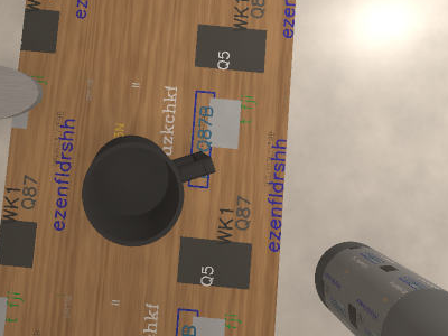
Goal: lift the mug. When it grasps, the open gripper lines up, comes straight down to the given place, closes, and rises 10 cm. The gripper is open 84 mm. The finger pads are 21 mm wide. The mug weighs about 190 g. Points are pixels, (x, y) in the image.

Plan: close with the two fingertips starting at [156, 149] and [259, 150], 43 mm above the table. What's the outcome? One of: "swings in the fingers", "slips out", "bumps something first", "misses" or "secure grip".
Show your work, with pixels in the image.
Way in: a finger hits the mug at [160, 150].
Answer: bumps something first
